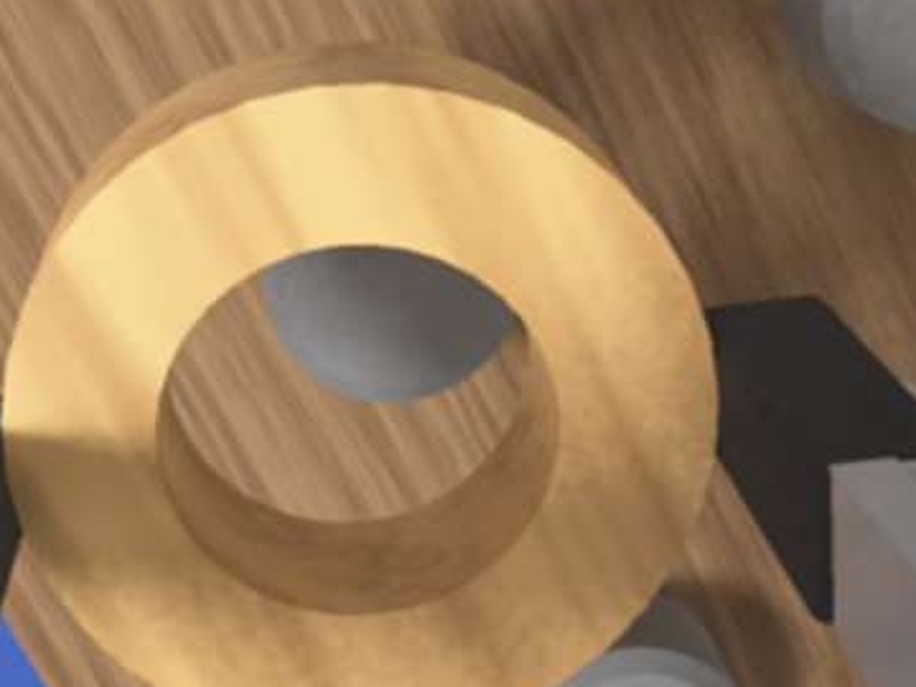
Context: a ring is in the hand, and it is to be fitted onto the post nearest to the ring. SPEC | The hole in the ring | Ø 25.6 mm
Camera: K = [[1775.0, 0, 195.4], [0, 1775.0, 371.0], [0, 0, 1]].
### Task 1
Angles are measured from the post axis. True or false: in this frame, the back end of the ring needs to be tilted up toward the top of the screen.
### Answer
True
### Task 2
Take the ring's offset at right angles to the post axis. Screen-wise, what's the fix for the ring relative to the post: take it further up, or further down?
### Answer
Take it further down on the screen.
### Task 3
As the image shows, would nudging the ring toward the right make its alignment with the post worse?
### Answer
No
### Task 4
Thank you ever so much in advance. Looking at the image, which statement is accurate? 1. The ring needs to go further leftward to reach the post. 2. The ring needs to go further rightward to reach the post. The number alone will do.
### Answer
2
